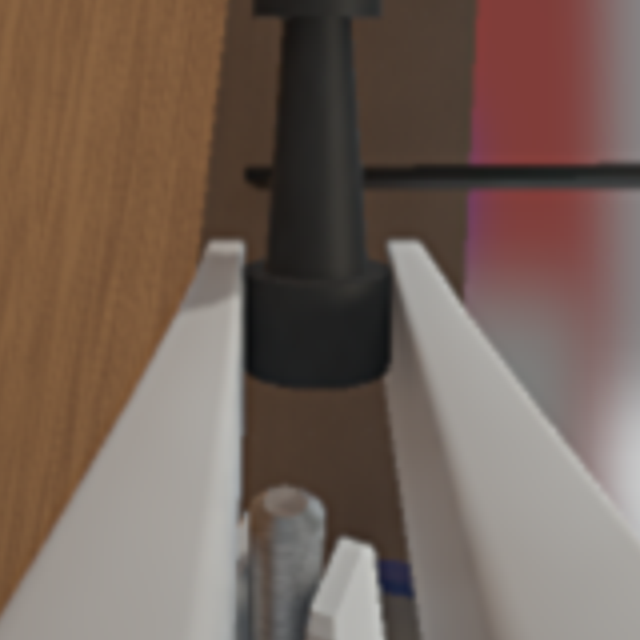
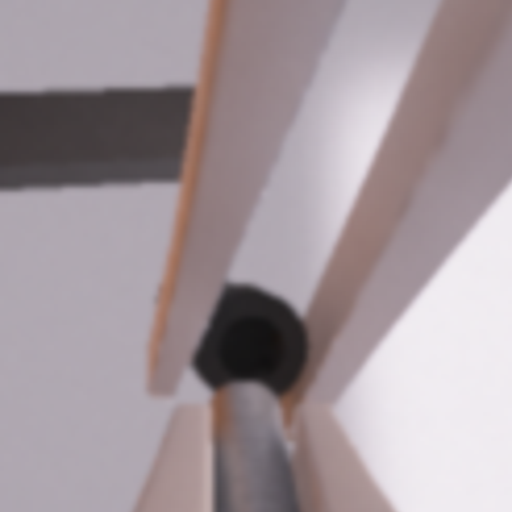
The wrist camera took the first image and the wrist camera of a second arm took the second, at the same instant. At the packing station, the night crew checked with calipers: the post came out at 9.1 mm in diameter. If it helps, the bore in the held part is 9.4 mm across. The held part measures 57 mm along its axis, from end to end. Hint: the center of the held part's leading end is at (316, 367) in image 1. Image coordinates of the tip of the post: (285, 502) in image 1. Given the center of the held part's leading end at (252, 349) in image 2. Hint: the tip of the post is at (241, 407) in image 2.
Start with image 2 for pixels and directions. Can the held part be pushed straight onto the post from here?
Not yet. Tilt the held part's tail end 10° to the right and 16° nearer to the camera, pivoting on its leading end. Move the held part 2.5 mm to the left and 2.0 mm nearer to the camera. Then slide it straight on.
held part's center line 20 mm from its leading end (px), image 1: (316, 189)
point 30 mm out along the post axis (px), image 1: (289, 286)
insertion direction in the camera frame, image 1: [-0.01, 0.91, 0.42]
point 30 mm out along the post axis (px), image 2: (227, 306)
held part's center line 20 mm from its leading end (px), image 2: (226, 329)
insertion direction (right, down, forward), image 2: [0.04, 0.43, -0.90]
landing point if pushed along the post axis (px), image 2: (263, 418)
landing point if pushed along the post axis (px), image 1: (312, 498)
